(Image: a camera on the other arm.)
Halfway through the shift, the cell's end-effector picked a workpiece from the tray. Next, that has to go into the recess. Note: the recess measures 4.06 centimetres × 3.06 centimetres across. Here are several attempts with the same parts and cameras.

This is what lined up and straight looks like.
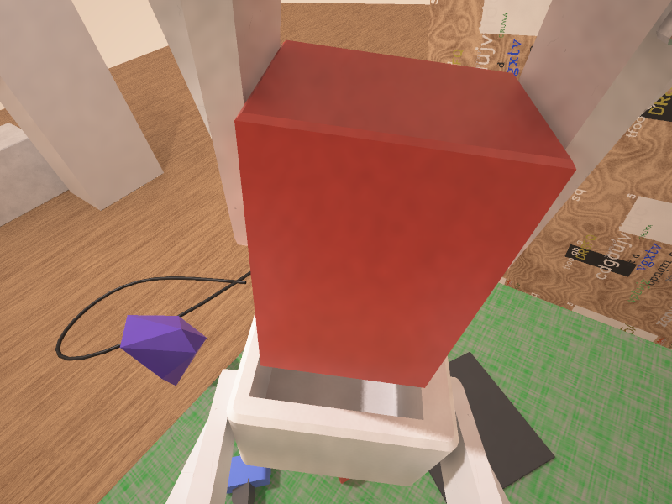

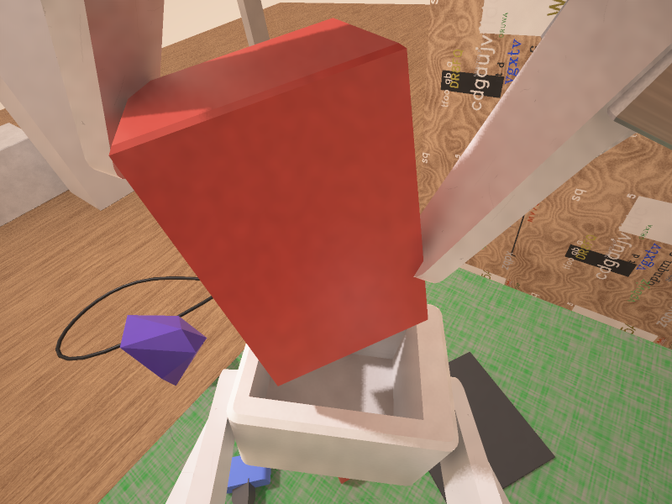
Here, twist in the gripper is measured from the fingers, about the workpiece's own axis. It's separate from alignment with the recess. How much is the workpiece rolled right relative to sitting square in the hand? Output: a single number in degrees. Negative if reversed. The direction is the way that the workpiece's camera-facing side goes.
24.3
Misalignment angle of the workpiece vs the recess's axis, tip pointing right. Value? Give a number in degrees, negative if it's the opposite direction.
18.8
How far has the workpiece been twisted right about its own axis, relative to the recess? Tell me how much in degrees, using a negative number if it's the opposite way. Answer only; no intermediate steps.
24.9
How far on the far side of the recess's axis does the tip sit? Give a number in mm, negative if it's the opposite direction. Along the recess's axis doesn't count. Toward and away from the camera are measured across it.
2.9
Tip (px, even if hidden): (336, 311)
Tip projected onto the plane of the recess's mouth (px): (331, 335)
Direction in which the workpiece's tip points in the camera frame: [0.22, 0.70, 0.68]

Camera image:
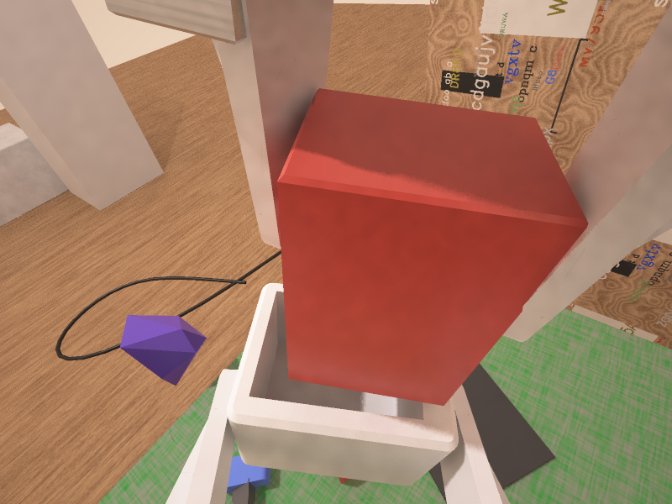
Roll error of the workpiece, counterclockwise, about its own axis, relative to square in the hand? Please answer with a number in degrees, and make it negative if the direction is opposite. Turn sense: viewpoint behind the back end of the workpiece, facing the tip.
15.5
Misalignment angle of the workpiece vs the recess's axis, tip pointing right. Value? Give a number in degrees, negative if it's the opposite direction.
1.4
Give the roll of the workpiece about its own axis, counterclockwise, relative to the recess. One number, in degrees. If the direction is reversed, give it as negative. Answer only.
-2.8
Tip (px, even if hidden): (369, 343)
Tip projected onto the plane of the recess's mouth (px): (366, 351)
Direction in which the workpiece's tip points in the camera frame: [-0.07, 0.67, 0.74]

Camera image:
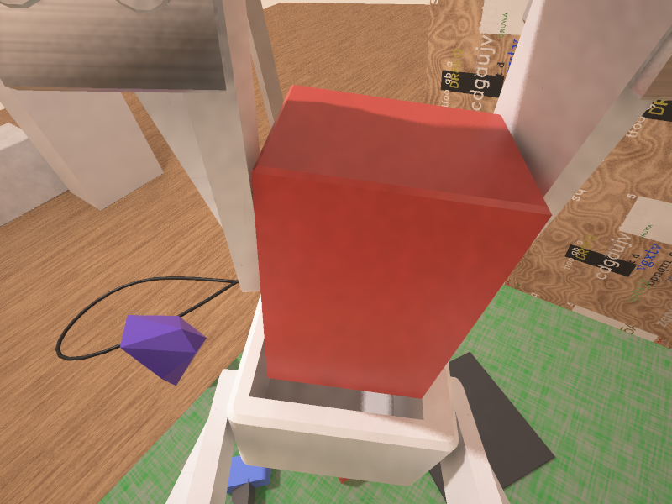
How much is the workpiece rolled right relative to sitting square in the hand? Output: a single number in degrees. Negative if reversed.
-12.1
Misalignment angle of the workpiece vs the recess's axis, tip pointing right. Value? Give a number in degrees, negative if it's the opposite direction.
0.0
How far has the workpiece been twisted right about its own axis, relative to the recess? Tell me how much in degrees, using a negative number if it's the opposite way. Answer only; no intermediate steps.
0.0
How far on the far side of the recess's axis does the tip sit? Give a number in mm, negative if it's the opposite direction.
0.5
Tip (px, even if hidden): (348, 340)
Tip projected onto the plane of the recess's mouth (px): (346, 347)
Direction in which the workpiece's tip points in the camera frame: [-0.10, 0.69, 0.72]

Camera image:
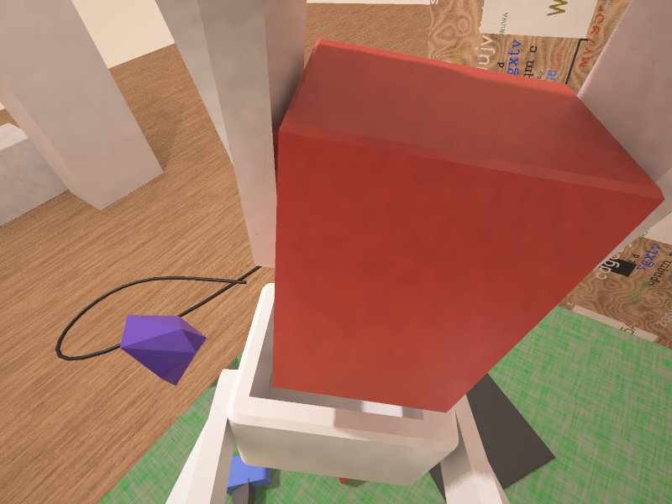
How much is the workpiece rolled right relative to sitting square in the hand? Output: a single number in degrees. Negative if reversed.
0.0
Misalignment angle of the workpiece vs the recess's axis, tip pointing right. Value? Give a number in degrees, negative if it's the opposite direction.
-2.0
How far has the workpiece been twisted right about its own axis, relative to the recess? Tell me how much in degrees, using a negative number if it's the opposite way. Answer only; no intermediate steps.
0.0
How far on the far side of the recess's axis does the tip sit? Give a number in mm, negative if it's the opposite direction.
-4.4
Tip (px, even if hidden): (362, 344)
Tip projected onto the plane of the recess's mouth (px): (354, 368)
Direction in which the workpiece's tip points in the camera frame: [-0.14, 0.68, 0.72]

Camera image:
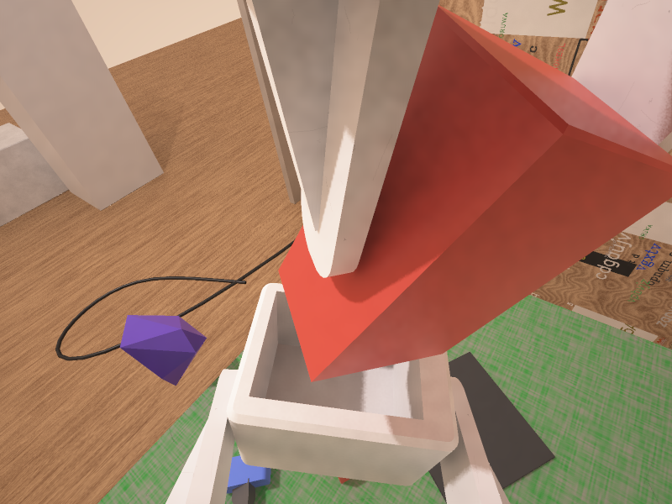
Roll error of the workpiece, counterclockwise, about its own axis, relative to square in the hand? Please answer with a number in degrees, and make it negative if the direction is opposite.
1.0
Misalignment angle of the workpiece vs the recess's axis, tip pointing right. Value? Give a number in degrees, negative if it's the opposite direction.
-18.7
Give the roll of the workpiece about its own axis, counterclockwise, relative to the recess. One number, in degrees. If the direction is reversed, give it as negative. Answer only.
26.6
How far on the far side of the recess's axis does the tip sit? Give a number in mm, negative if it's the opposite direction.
1.2
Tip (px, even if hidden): (361, 315)
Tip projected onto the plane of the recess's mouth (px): (352, 347)
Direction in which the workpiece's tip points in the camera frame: [-0.42, 0.61, 0.66]

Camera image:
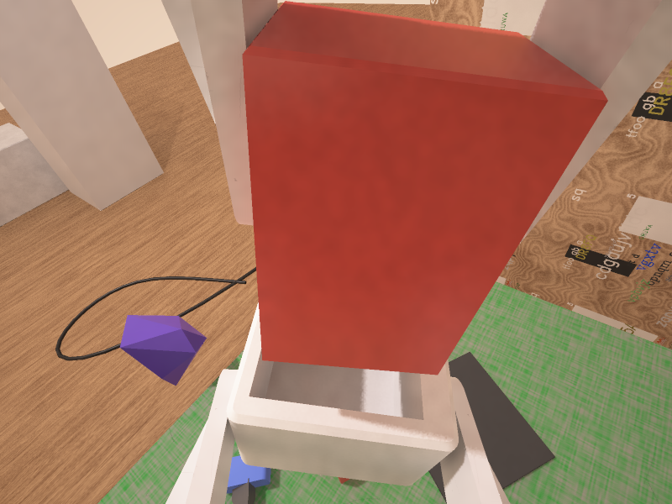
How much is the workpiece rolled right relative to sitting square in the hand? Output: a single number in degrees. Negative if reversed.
0.3
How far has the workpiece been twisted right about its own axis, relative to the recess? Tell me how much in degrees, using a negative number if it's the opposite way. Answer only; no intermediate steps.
3.2
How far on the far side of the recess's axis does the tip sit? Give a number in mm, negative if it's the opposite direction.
-0.7
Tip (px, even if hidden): (350, 317)
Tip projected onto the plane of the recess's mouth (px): (342, 351)
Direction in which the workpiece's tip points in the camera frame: [-0.11, 0.72, 0.68]

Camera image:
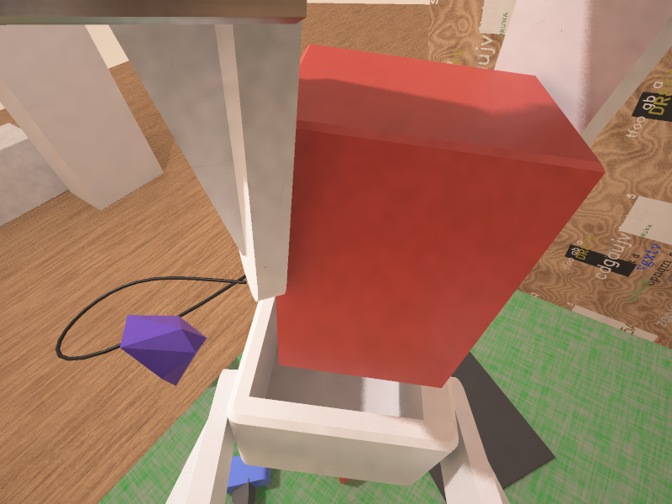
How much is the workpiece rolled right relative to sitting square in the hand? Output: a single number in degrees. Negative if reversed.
-29.2
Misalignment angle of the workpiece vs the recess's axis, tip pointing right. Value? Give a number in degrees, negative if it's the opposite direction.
0.4
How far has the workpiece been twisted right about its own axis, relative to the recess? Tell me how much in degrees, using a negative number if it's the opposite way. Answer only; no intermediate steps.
-0.6
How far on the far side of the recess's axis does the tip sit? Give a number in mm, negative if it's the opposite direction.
1.3
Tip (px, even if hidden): (362, 327)
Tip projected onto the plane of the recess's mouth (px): (356, 347)
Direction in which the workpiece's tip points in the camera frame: [-0.10, 0.68, 0.72]
